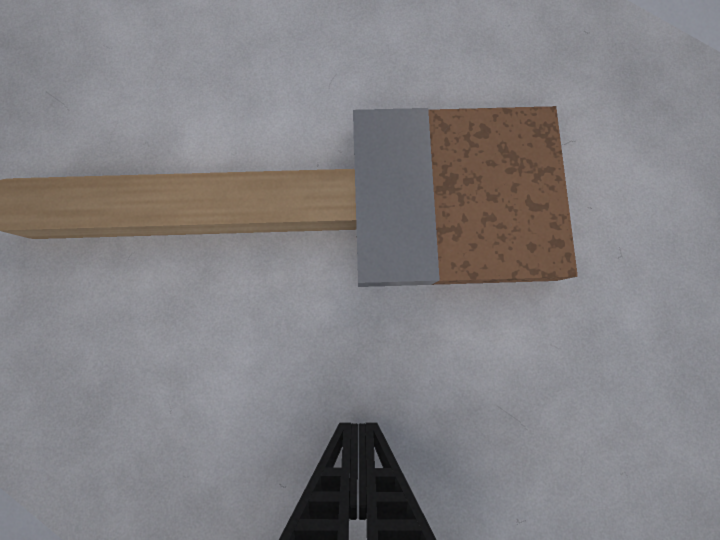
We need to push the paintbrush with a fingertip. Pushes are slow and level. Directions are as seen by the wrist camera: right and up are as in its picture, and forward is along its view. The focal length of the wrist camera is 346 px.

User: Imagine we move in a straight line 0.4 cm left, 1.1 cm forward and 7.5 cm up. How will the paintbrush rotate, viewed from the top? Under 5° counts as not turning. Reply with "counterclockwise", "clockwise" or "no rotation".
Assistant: no rotation

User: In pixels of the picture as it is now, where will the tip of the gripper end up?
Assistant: (348, 202)

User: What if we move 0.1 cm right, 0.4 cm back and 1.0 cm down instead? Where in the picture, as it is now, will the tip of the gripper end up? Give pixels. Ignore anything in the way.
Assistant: (361, 465)

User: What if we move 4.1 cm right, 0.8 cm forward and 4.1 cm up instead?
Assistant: (477, 299)
